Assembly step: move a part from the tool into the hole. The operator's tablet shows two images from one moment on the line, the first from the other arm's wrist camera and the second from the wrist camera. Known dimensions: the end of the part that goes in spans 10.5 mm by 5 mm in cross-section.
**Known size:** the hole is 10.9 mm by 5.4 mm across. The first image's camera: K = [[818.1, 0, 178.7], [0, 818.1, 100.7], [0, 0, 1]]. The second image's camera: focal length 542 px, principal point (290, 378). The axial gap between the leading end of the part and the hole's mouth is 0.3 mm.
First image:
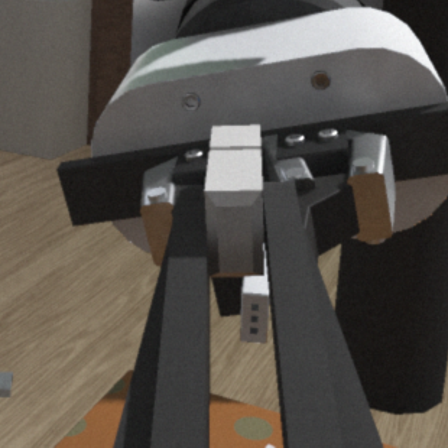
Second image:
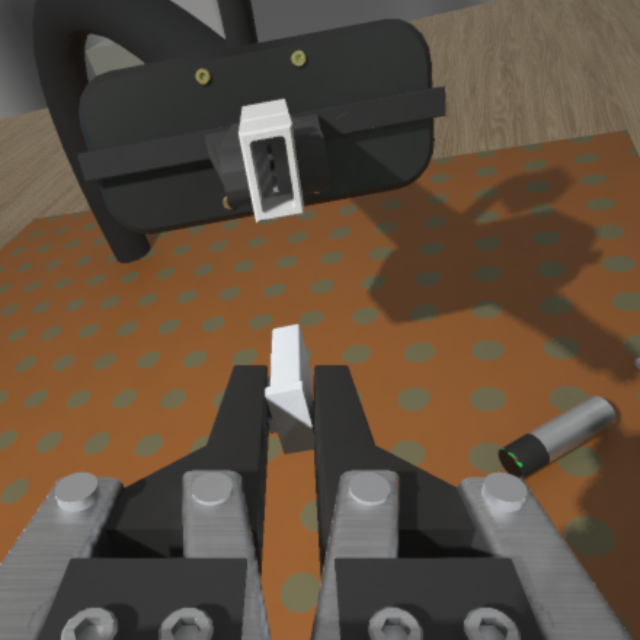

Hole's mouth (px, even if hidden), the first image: (237, 162)
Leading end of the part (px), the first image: (254, 319)
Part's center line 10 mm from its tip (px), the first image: (256, 289)
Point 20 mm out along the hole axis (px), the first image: (238, 121)
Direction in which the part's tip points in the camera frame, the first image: [-0.13, 0.33, -0.93]
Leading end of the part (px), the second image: (292, 350)
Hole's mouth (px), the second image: (273, 176)
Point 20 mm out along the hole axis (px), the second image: (277, 218)
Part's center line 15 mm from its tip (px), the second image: (292, 399)
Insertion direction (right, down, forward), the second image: [-0.05, -0.57, 0.82]
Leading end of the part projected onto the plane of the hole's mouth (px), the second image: (292, 349)
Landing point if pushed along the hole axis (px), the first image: (254, 320)
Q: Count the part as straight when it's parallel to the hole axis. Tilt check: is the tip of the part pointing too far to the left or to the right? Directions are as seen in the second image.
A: right
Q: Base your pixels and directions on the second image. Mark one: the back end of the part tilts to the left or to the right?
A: left
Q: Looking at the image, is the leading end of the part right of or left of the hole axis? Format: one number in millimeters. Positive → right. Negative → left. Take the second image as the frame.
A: 0.2
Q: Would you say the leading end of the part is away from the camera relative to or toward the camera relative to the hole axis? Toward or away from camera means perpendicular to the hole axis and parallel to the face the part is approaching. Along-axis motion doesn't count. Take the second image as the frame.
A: Away
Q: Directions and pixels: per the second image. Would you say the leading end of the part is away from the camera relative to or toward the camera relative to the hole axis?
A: Away
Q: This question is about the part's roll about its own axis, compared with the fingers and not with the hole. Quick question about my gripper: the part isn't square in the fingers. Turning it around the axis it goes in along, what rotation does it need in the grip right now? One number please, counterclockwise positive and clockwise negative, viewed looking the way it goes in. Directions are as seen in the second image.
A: -13.0°
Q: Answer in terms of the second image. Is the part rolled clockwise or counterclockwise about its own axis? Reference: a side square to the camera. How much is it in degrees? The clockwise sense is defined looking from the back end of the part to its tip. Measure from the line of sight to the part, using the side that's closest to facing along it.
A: 12.7° counterclockwise
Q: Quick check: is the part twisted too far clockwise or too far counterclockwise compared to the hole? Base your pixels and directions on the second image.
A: counterclockwise
